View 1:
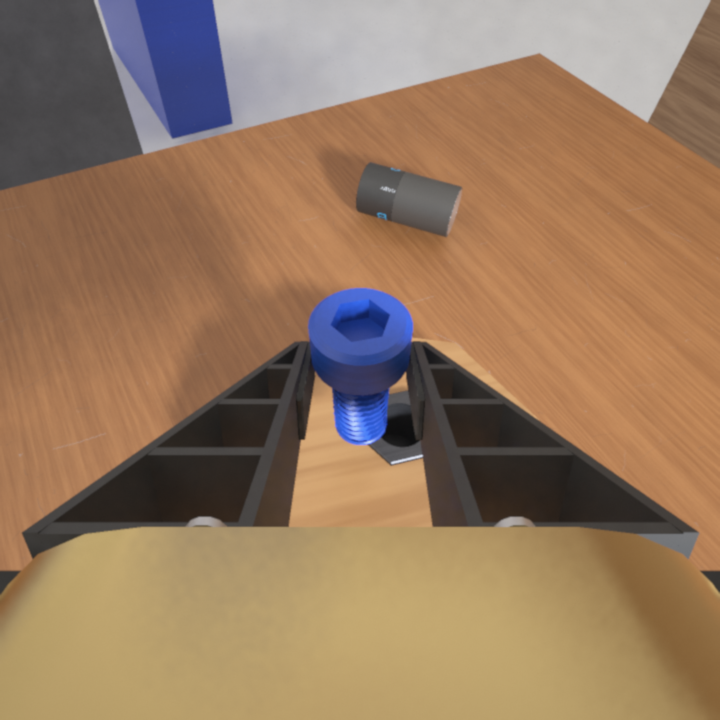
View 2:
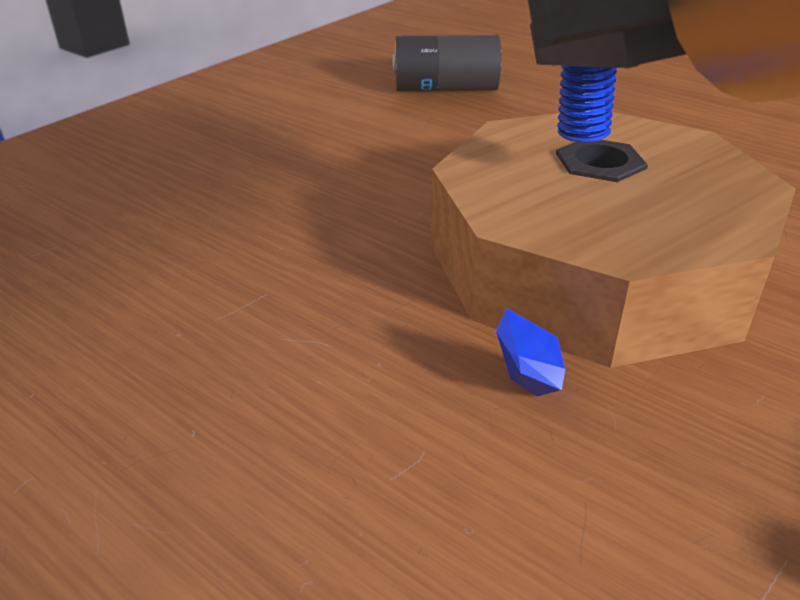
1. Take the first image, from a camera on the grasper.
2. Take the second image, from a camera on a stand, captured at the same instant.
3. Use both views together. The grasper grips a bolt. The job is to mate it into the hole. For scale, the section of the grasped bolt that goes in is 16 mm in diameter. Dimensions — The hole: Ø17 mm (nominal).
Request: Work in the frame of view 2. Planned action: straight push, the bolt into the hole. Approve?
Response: Not yet. Tilt the bolt's rear end 4° to the right, pivoting on its tip. Shift the bolt 6.5 mm to the right and 14.9 mm further from the camera. Then slide it straight in.
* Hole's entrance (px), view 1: [400, 424]
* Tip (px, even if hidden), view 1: [360, 423]
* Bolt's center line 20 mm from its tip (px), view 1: [360, 384]
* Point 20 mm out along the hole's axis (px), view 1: [408, 392]
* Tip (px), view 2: [583, 132]
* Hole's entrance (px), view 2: [601, 156]
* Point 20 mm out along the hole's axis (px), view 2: [611, 96]
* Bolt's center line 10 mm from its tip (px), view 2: [586, 100]
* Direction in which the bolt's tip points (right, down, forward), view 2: [0.07, 0.81, 0.58]
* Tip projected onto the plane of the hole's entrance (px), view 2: [577, 174]
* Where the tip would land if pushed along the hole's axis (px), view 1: [358, 444]

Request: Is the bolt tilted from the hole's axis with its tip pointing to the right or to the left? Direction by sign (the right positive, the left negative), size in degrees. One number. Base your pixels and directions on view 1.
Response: 3

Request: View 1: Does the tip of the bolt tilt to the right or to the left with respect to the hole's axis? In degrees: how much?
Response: 3° right
